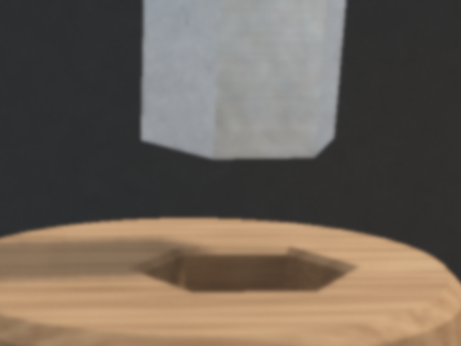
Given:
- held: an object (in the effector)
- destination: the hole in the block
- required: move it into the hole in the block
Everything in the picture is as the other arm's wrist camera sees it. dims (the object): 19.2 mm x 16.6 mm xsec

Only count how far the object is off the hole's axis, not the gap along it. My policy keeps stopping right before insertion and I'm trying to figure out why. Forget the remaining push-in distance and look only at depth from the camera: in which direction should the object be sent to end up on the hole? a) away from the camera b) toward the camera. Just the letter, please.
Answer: b

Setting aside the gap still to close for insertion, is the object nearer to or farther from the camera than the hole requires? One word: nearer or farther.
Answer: farther

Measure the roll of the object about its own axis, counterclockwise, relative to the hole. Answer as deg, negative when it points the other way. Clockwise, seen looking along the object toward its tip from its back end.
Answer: 10

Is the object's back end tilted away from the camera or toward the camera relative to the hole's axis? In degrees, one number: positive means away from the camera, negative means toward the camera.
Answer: -4

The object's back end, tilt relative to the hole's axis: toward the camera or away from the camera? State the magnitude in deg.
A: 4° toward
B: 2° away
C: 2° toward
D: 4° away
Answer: A

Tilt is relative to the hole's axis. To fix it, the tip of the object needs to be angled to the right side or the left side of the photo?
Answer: It needs to be angled to the right side.

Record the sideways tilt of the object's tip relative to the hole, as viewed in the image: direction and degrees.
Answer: Left, 2°

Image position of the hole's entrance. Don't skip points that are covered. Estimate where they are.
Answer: (244, 267)

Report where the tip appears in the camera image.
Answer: (239, 138)

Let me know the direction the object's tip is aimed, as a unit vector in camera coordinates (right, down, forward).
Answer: [-0.04, 0.89, 0.45]

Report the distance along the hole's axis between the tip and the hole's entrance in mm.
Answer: 11.3 mm

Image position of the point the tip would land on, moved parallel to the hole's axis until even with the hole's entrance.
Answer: (237, 255)

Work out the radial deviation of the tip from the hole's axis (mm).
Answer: 5.4
